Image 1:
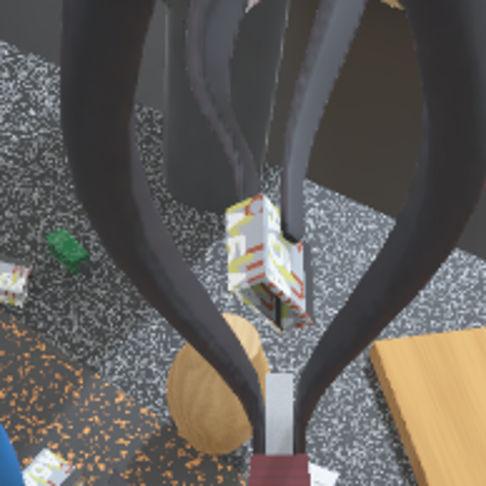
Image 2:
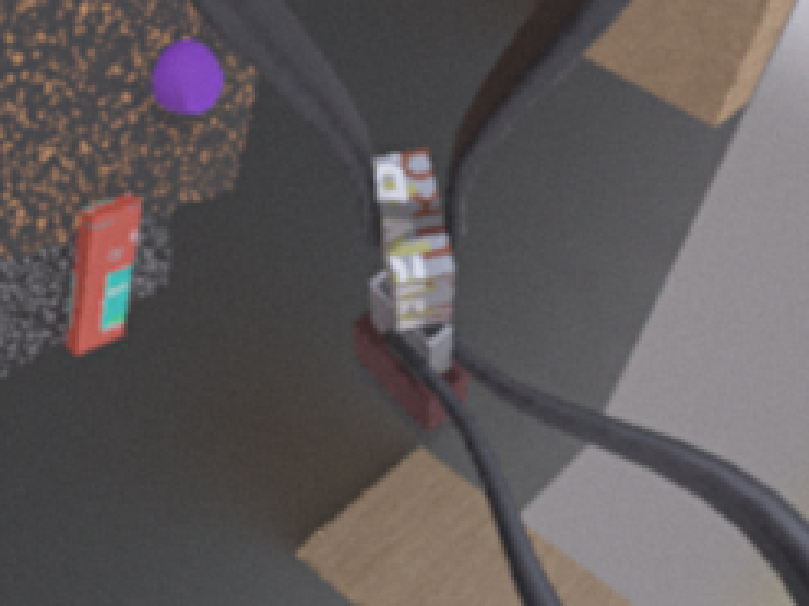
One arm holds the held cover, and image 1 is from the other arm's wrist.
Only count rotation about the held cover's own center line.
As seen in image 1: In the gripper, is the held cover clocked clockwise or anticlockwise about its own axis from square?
clockwise
